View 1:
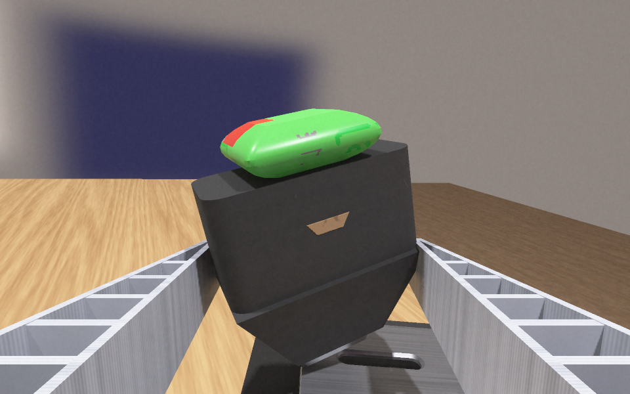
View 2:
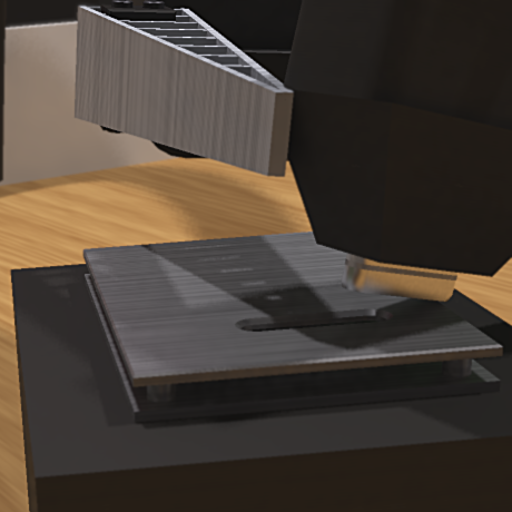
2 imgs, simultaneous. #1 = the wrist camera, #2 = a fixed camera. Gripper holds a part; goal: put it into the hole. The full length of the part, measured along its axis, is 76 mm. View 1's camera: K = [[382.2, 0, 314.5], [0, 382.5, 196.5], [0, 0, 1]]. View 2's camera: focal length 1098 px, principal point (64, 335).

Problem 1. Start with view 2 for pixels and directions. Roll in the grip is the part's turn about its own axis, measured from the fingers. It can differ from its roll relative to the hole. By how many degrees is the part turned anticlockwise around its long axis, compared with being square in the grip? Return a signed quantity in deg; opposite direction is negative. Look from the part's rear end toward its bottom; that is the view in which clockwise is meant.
24
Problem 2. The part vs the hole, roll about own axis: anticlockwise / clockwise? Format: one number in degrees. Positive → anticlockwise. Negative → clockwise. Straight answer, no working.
24
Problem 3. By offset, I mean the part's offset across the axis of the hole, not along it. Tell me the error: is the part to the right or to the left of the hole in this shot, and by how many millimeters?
To the right, 14.9 millimeters
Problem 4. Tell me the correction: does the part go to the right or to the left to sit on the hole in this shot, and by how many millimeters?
To the left, 14.9 millimeters
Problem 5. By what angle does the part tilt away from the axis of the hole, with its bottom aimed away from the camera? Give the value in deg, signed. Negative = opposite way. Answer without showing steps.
-9
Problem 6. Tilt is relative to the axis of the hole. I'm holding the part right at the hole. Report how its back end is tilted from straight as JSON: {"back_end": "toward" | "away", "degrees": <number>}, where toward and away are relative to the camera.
{"back_end": "away", "degrees": 9}
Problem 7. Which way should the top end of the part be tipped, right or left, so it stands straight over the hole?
It should be tipped left.
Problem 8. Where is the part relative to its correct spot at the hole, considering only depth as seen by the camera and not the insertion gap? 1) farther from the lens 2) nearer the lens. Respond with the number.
1
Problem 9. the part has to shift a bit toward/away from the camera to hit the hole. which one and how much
toward, 6.2 mm
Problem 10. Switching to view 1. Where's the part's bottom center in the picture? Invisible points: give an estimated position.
(333, 348)
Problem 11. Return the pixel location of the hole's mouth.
(380, 358)
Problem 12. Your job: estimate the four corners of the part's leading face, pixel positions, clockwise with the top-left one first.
(295, 359), (362, 328), (370, 337), (301, 369)
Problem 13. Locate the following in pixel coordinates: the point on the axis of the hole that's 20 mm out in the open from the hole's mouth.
(387, 304)
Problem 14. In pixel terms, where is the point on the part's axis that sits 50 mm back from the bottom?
(307, 207)
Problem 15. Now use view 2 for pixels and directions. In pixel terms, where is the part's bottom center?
(396, 294)
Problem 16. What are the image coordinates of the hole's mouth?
(313, 320)
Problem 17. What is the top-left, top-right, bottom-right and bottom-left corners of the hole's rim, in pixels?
(238, 320), (379, 309), (391, 319), (245, 330)
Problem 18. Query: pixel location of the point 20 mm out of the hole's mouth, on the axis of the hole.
(315, 215)
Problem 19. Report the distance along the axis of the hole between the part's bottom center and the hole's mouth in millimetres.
3.5 mm
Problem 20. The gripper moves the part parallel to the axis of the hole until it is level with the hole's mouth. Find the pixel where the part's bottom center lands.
(395, 311)
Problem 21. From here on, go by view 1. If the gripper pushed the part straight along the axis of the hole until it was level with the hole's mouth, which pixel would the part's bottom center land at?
(332, 357)
